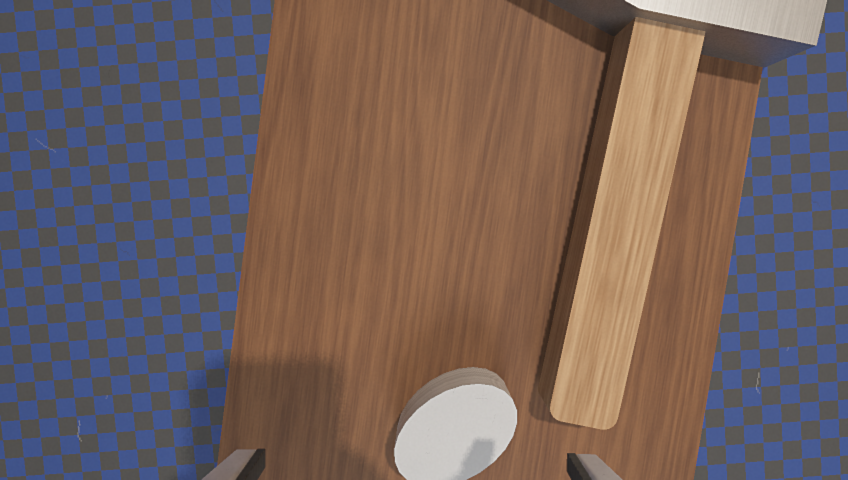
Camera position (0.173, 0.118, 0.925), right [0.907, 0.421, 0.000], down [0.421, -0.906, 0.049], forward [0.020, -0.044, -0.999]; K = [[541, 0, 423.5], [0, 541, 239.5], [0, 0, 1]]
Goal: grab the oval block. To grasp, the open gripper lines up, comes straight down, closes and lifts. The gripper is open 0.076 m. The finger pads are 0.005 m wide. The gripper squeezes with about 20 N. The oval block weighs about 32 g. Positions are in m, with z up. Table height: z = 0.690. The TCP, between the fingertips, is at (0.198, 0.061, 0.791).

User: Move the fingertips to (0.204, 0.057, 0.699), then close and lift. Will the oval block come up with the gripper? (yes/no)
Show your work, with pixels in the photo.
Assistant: Open fingertips: (340, 374) and (520, 376)
Their height above the table: 0.009 m
Way in: clear.
The fingers overlap it by 0.014 m from their tips.
They only catch its edge, so the first finger pushes it aside.
Answer: no
